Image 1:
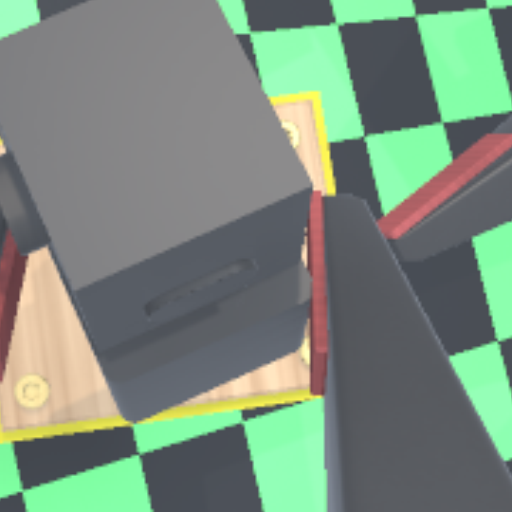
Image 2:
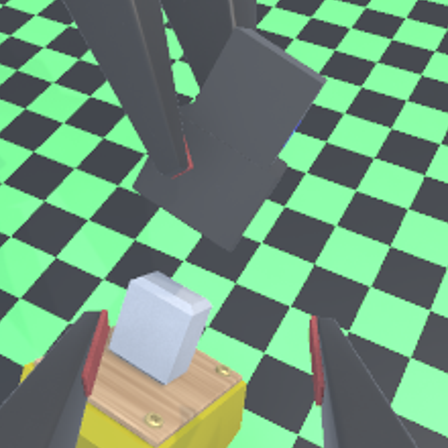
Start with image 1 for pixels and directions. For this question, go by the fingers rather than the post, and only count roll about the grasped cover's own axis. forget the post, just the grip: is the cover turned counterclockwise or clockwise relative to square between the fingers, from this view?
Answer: counterclockwise

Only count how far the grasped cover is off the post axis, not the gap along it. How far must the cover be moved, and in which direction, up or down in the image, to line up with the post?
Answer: 3.1 mm up

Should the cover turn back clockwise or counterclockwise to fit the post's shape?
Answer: clockwise

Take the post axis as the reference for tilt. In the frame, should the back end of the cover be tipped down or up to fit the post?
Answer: down

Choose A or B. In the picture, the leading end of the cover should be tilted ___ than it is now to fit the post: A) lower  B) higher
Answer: B

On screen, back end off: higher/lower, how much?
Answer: Higher, 12°

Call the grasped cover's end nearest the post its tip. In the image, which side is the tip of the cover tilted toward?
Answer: Right
